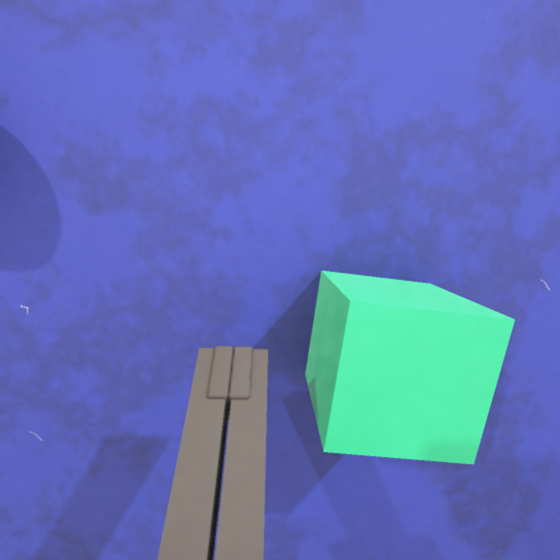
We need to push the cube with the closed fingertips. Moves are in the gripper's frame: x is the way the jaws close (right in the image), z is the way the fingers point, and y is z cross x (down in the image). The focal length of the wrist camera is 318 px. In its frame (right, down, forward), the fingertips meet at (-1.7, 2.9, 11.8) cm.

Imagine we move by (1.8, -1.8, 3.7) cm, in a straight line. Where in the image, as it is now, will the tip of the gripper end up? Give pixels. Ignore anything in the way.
(284, 257)

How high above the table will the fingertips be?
2.8 cm

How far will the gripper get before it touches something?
All the way
